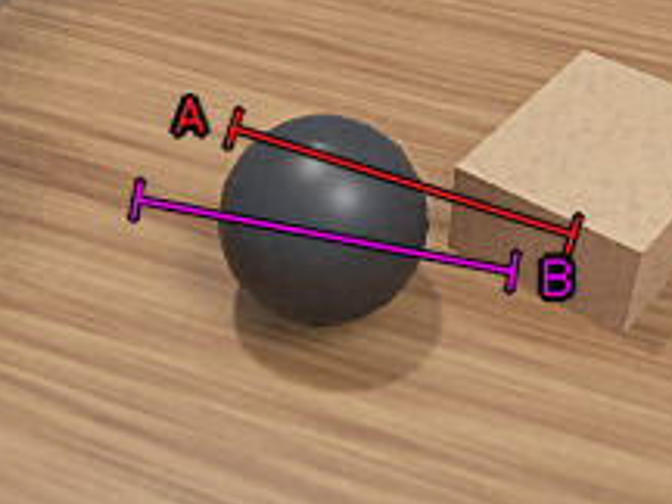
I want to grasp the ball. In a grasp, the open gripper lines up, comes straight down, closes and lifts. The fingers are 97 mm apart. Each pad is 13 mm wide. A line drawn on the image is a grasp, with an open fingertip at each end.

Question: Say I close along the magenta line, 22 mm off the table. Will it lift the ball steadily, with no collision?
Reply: Yes
